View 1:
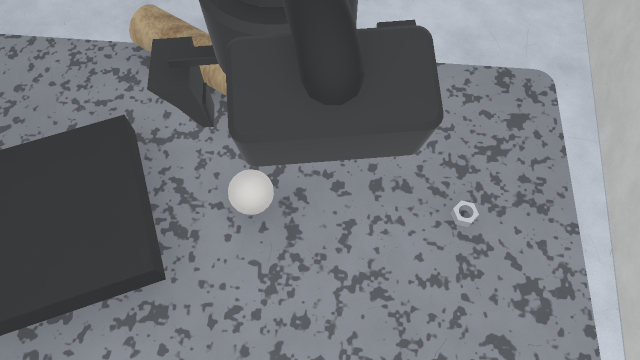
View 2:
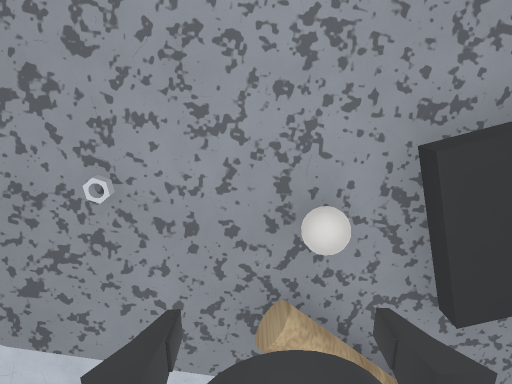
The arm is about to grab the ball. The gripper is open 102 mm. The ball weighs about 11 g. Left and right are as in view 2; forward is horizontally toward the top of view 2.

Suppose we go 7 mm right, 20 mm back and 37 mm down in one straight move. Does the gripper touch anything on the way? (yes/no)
no
